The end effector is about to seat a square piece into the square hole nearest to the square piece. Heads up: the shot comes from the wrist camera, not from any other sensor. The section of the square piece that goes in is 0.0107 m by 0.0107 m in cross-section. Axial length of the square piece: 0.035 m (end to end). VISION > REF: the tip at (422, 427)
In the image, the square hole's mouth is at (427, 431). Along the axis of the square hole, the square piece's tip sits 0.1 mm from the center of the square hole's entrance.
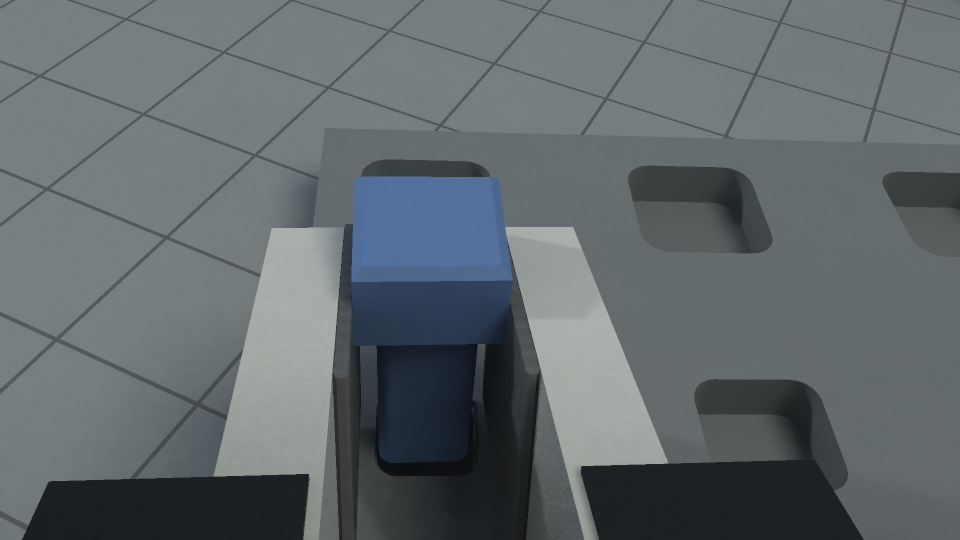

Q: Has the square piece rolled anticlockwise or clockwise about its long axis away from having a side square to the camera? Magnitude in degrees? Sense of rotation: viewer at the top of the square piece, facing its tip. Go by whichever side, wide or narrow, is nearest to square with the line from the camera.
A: Anticlockwise, 4°
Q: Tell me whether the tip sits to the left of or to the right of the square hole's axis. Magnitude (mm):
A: Left, 0.7 mm
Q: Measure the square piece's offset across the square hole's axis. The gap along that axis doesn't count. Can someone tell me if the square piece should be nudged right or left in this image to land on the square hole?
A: It should be nudged right.
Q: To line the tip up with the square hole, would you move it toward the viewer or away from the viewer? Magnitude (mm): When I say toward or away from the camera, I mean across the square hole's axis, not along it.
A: Toward, 0.6 mm
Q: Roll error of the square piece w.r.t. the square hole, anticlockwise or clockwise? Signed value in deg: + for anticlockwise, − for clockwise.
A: 2
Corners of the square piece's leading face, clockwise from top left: (382, 396), (459, 394), (464, 459), (382, 462)
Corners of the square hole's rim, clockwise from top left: (379, 392), (475, 392), (479, 474), (376, 474)
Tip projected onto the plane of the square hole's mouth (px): (422, 428)
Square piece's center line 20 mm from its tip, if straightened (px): (426, 318)
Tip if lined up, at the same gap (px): (427, 431)
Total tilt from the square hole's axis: 0°
